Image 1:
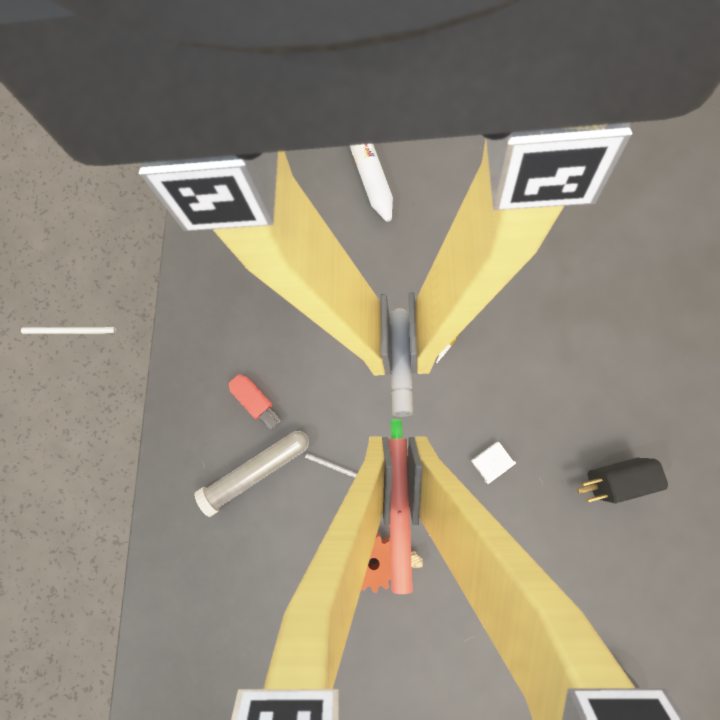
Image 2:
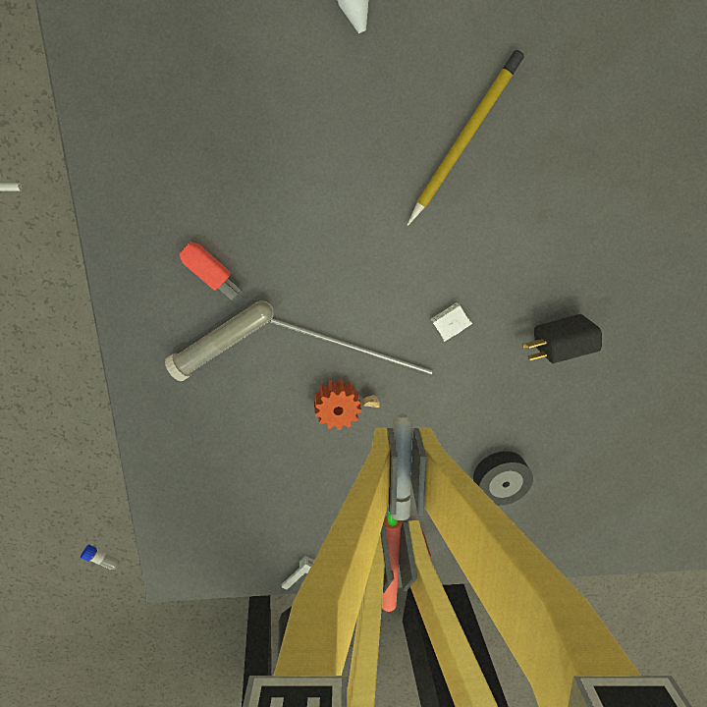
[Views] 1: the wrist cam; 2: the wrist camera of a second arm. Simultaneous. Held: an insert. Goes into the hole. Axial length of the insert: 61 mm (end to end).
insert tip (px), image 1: (396, 419)
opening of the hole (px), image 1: (402, 414)
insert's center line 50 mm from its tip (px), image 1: (401, 559)
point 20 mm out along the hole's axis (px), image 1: (404, 469)
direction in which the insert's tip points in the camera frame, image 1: [-0.02, -0.99, 0.14]
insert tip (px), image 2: (392, 509)
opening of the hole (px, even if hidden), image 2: (400, 515)
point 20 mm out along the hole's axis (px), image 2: (399, 558)
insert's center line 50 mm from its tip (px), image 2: (389, 589)
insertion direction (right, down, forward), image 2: [0.00, -0.96, -0.26]
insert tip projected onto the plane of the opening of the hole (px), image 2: (392, 507)
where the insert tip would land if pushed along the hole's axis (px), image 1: (396, 417)
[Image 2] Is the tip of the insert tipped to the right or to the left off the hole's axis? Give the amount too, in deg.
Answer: right, 1.3°
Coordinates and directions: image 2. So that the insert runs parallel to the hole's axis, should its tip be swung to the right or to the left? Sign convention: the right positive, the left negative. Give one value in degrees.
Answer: -1.3
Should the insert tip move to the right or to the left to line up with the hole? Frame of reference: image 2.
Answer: right
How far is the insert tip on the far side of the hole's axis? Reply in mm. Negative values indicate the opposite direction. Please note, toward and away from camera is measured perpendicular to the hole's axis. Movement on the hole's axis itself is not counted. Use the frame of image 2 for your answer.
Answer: 4.8
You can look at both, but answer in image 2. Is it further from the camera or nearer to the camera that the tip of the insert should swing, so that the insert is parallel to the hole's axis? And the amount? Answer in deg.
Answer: further, 13.5°
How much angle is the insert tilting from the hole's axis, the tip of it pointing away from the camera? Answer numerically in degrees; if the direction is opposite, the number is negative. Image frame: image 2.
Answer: -13.5
